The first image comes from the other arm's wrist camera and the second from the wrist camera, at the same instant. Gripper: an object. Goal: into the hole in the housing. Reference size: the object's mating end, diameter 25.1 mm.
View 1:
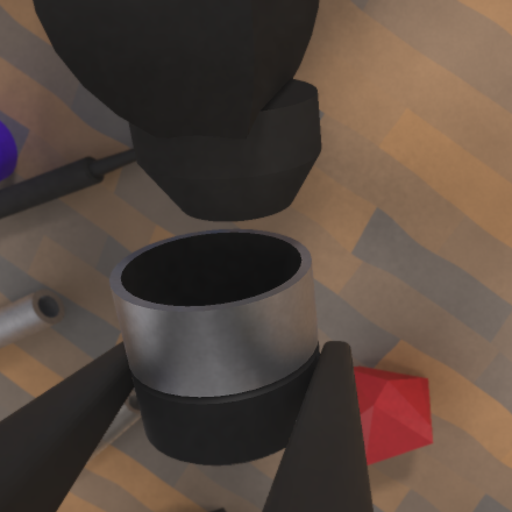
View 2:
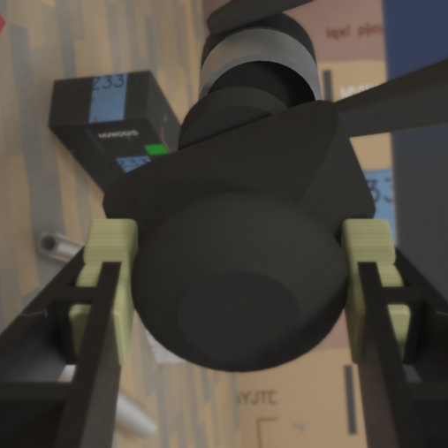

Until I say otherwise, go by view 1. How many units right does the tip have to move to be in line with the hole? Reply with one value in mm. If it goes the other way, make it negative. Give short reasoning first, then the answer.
Tip at (238, 201), hole at (213, 265)
Gap along the axis ≈ 8.6 mm
Pushed straight in, it lands at (245, 255)
Its miss has a component of 32.6 px right
Scale that way ≈ 6.99 px/mm
Offset = 32.6 / 6.99 = 4.7 mm
So: -4.7
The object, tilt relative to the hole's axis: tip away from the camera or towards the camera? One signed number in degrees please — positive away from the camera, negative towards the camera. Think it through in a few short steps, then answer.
If it were straight, the object would be seen about 71° from end-on
It's seen about 71° from end-on
Its tail end leans 71 - 71 = 0°
So: 0
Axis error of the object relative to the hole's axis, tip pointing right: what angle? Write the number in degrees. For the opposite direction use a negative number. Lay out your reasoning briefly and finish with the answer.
Tip at (238, 201)
20 mm back along its center line: (219, 57)
If it were straight, that would be at (218, 57)
The difference has a component of 0.2 px right
At about 7.88 px/mm, that's 0.2 / 7.88 = 0.0 mm
Its tail end leans asin(0.0 / 20) = 0° that way
So: 0
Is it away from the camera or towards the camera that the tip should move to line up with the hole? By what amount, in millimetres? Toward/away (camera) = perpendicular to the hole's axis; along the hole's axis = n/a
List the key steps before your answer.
View 1: tip at (238, 201), hole at (213, 265)
View 2: tip at (239, 123), hole at (260, 113)
Let g be the gap along the axis, d the offset away from view 1's camera, and s the offset to the right in view 1
s ≈ 4.7 mm
In view 1 it looks 8.7 mm out along the axis: 0.91 g + 0.41 d - 0.01 s = 8.7
In view 2 it looks -4.6 mm across the axis (right is positive): -0.79 d - 0.62 s = -4.6
Solving: g = 8.7 mm, d = 2.1 mm
So: Towards, 2.1 mm
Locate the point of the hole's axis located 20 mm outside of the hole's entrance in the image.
(192, 129)
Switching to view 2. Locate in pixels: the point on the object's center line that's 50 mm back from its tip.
(239, 269)
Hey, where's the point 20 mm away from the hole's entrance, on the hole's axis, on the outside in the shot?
(262, 160)
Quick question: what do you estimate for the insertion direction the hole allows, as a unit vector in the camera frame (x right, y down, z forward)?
[0.00, -0.61, 0.79]
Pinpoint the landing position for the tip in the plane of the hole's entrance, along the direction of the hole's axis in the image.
(239, 104)
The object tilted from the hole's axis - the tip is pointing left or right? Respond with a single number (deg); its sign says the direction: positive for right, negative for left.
0
